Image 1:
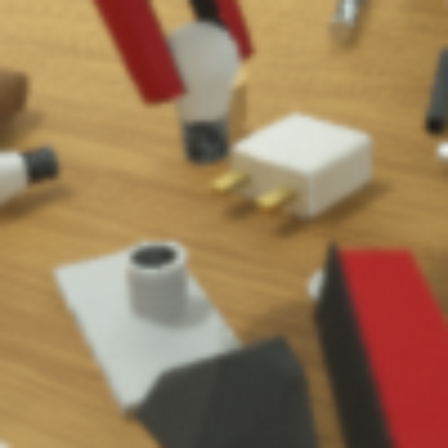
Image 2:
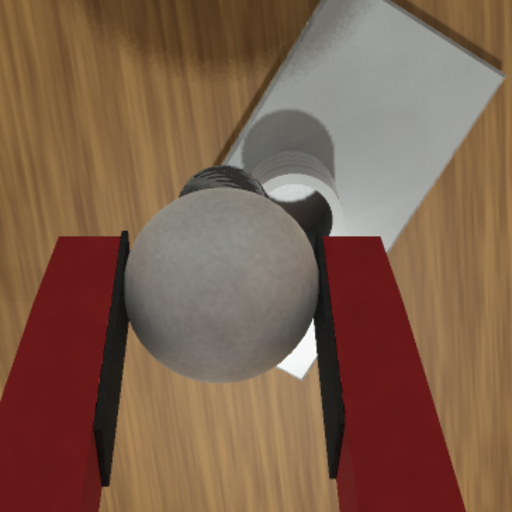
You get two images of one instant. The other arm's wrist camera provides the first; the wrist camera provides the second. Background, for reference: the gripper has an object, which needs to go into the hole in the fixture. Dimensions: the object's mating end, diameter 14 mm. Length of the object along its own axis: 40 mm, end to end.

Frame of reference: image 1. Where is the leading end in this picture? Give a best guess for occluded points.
[207, 155]
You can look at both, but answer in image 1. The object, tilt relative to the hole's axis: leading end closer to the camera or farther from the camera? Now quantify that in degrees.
1° farther
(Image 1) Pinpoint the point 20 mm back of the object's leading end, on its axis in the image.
[201, 92]
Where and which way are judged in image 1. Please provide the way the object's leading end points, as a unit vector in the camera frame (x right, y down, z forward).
[0.10, 0.89, 0.45]
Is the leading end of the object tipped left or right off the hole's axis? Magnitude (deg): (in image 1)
1° right
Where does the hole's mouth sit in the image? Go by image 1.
[154, 256]
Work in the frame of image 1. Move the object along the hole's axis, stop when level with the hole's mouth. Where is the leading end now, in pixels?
[213, 251]
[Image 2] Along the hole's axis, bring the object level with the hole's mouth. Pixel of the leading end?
[229, 153]
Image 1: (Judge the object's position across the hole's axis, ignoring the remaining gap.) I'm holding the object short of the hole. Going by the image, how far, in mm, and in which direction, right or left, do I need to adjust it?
18.1 mm, left
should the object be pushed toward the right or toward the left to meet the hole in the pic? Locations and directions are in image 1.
toward the left
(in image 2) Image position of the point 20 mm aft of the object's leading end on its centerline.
[222, 256]
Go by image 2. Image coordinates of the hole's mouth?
[294, 221]
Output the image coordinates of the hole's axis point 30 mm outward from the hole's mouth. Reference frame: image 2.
[302, 283]
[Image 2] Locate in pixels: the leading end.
[223, 207]
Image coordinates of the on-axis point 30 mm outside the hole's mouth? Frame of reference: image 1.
[145, 166]
